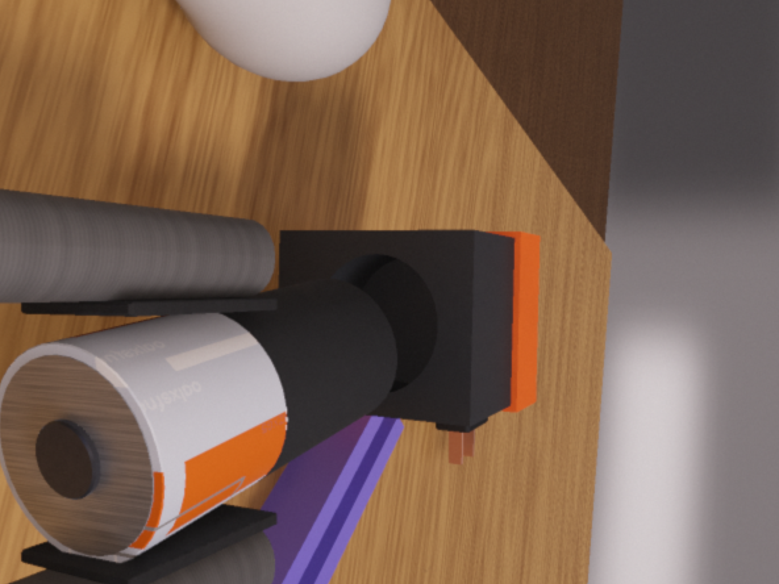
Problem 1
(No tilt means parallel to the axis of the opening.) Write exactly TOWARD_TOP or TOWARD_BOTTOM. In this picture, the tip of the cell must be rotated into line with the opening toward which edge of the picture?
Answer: TOWARD_BOTTOM
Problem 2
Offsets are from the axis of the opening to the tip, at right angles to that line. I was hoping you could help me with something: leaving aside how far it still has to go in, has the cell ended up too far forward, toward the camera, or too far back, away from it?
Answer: back
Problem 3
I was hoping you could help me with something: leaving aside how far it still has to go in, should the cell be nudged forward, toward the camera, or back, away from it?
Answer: forward
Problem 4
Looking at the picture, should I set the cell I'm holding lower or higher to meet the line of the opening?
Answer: higher
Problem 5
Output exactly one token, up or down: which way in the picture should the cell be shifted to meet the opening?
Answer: up
